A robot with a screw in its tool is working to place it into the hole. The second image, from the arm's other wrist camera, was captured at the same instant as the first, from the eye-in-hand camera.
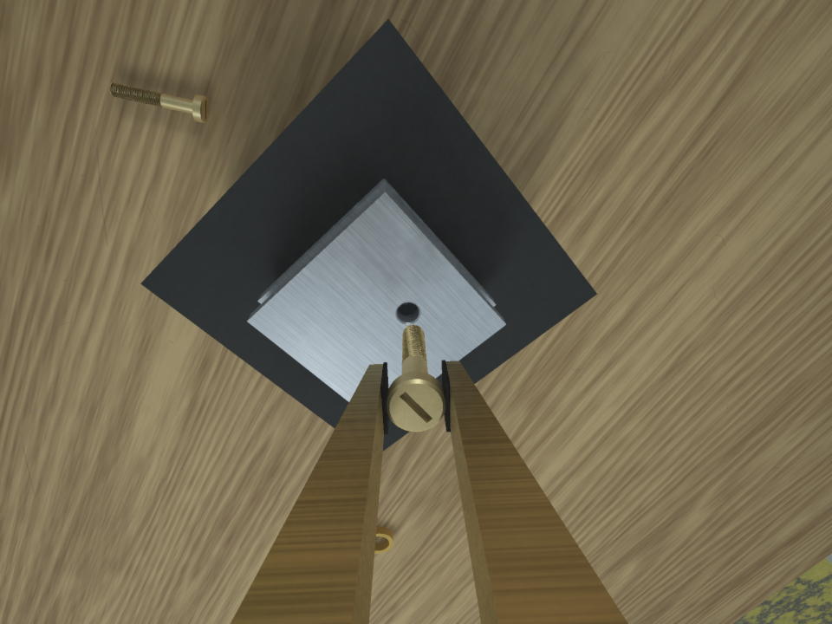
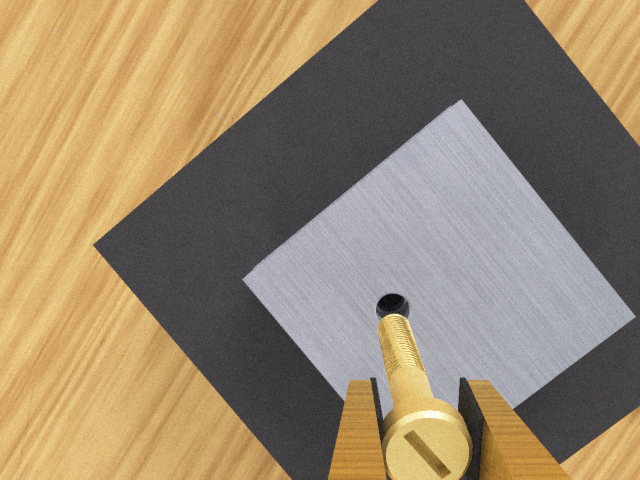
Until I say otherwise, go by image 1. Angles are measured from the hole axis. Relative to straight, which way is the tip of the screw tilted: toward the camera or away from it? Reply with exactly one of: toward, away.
away
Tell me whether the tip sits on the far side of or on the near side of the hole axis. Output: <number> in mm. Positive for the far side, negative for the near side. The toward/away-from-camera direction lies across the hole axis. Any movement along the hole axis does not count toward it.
0
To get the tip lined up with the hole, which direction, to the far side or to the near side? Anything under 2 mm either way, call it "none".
none
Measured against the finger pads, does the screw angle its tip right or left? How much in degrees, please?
0°
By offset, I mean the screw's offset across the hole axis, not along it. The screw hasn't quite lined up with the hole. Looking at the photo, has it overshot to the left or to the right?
It has overshot to the right.
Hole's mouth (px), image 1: (408, 313)
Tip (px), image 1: (413, 334)
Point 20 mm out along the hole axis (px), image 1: (411, 338)
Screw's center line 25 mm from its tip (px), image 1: (414, 362)
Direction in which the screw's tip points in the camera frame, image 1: [-0.02, -0.32, 0.95]
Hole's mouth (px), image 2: (392, 310)
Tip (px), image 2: (393, 328)
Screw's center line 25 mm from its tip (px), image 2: (406, 377)
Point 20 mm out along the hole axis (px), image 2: (397, 328)
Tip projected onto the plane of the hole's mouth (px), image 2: (389, 312)
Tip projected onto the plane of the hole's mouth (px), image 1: (410, 312)
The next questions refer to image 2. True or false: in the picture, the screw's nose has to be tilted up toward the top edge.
False
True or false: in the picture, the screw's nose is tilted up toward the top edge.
True
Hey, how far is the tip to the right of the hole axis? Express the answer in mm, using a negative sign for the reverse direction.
-1
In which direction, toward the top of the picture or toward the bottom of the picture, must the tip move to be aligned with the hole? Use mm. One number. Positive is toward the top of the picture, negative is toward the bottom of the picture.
1
